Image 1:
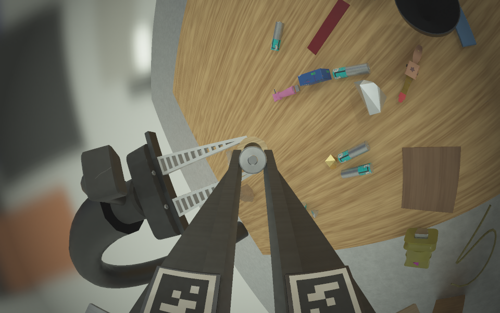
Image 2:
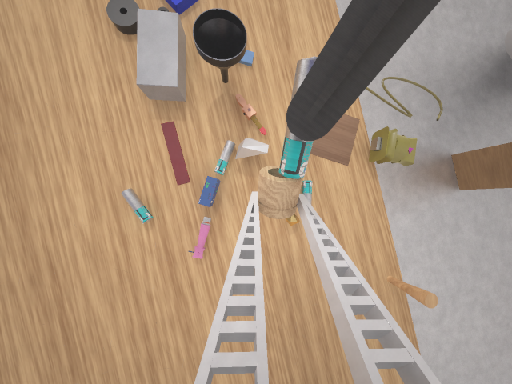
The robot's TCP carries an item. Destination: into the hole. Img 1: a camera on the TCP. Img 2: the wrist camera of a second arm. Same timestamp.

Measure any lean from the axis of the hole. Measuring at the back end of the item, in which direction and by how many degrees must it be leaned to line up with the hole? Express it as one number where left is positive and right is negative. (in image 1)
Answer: -2°

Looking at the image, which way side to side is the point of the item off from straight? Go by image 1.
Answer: Right

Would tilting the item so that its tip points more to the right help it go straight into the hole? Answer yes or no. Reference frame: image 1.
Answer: no

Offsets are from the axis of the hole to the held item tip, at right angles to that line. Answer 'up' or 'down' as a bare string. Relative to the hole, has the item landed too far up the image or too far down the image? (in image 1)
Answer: down

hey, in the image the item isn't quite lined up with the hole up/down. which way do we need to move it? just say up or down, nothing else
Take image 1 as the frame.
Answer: up

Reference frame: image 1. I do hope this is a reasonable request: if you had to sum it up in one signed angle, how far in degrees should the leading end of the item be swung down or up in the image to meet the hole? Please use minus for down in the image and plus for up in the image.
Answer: -2°

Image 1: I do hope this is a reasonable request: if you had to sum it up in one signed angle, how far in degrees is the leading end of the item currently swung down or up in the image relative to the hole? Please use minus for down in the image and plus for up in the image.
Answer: +2°

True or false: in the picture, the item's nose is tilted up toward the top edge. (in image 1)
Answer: True
